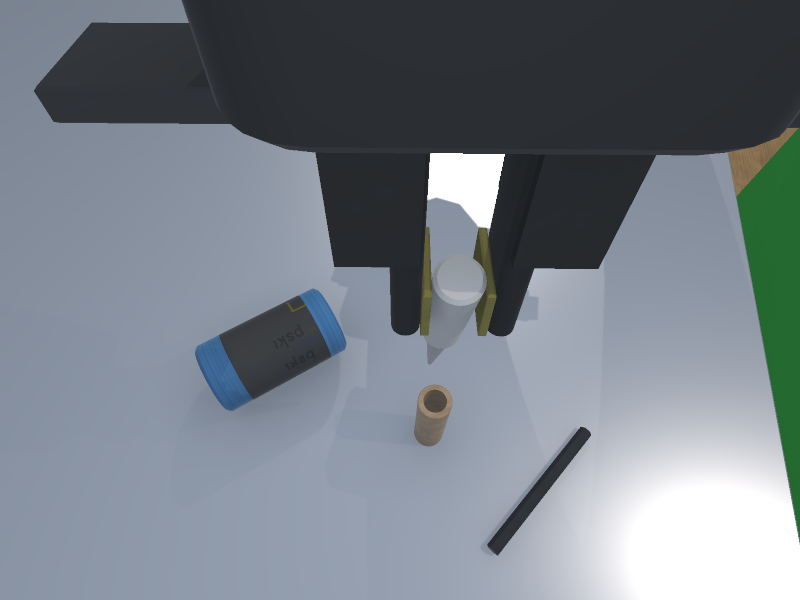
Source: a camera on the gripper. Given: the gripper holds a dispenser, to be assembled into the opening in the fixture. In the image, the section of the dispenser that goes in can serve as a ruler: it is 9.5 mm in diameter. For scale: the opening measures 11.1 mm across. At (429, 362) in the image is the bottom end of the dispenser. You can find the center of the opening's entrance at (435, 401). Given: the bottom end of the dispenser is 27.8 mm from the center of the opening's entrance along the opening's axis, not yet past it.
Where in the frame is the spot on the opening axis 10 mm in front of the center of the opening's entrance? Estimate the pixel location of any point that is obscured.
(436, 394)
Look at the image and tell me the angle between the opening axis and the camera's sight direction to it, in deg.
18°
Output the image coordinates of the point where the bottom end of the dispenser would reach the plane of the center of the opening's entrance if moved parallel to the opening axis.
(426, 384)
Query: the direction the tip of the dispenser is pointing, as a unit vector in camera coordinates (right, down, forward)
[-0.01, 0.31, 0.95]
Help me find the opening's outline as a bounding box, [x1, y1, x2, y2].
[423, 389, 446, 412]
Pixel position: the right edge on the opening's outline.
(446, 403)
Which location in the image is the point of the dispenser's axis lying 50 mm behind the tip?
(439, 334)
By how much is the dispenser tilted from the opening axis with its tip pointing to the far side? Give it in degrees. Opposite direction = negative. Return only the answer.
11
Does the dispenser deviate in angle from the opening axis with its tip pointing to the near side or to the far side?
far side
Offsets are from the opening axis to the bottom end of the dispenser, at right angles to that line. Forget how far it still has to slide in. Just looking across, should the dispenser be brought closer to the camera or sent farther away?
closer
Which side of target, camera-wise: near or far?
Far.
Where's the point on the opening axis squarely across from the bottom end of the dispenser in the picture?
(439, 380)
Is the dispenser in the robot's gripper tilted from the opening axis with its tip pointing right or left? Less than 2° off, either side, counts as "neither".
left
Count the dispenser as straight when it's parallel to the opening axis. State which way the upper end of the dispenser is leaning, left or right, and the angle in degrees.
Right, 3 degrees
